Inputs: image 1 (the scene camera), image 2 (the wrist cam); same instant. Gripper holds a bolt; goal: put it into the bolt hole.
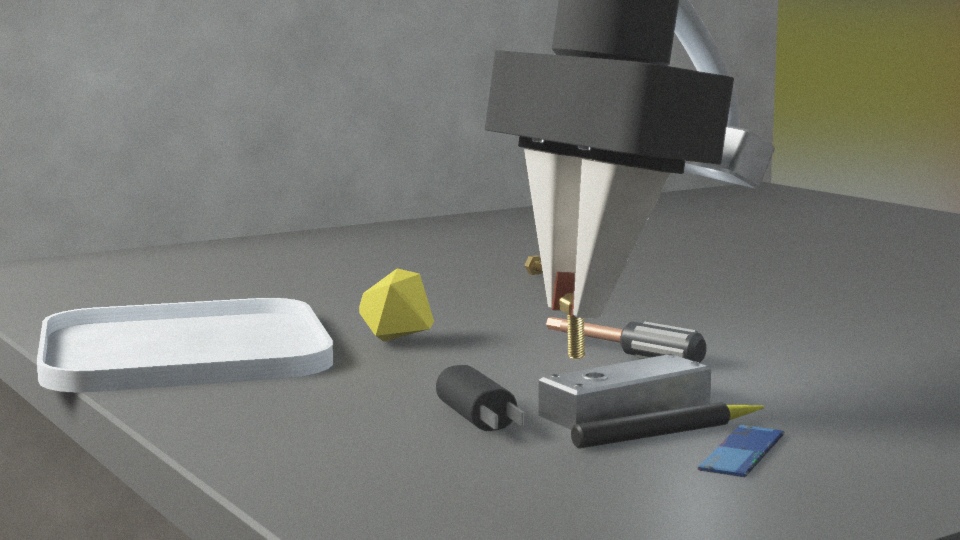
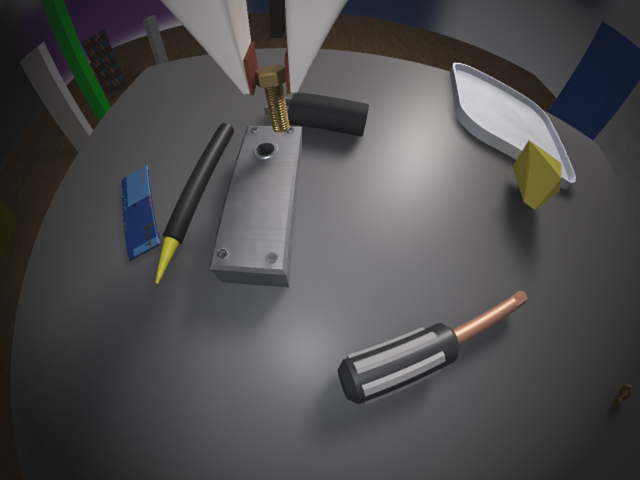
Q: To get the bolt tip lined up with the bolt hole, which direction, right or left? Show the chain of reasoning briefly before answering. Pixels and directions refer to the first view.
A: Lower end at (576, 356), bolt hole at (594, 375)
Gap along the axis ≈ 8.3 mm
Pushed straight in, it lands at (576, 373)
Its miss has a component of 18.5 px left
Scale that way ≈ 2.15 px/mm
Offset = 18.5 / 2.15 = 8.6 mm
Final answer: right

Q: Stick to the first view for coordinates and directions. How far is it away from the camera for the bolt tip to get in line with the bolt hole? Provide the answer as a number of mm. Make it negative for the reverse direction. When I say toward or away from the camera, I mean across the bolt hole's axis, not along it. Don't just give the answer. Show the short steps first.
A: The first view: lower end at (576, 356), bolt hole at (594, 375)
The second view: lower end at (281, 128), bolt hole at (265, 148)
Let g be the gap along the axis, d the offset away from the first view's camera, and s the offset to the right in the first view
s ≈ -8.6 mm
In the first view it looks 8.8 mm out along the axis: 0.96 g + 0.27 d = 8.8
In the second view it looks 8.1 mm out along the axis: 0.73 g - 0.54 d - 0.41 s = 8.1
Solving: g = 8.4 mm, d = 2.8 mm
Final answer: -2.8

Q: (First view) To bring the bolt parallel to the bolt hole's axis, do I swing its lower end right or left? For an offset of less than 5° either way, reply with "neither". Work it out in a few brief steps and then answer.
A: Lower end at (576, 356)
10 mm back along its center line: (576, 336)
If it were straight, that would be at (576, 335)
The difference has a component of 0.7 px left
At about 2.16 px/mm, that's 0.7 / 2.16 = 0.3 mm
Its upper end leans asin(0.3 / 10) = 2° that way, so its lower end points right
Final answer: neither

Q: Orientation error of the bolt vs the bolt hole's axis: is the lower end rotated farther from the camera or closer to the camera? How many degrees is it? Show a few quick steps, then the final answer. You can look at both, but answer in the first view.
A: Lower end at (576, 356)
10 mm back along its center line: (576, 336)
If it were straight, that would be at (576, 335)
The difference has a component of 0.9 px closer to the camera
At about 0.53 px/mm, that's 0.9 / 0.53 = 1.7 mm
Its upper end leans asin(1.7 / 10) = 10° that way, so its lower end points farther from the camera
Final answer: farther, 10°

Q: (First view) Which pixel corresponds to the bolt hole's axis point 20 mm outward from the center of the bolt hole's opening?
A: (595, 333)

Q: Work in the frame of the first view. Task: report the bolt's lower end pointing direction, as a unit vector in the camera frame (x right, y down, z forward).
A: [0.05, 0.93, 0.36]

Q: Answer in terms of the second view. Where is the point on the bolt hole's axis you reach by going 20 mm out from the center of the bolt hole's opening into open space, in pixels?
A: (260, 115)

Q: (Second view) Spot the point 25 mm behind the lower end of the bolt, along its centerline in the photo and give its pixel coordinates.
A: (272, 79)

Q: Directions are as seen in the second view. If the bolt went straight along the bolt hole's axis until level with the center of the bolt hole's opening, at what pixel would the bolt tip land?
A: (282, 141)

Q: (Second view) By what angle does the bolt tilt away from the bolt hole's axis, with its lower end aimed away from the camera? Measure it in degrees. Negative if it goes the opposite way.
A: -9

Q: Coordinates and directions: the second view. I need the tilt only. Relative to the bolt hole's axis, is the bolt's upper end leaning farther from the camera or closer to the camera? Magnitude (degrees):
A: farther, 9°
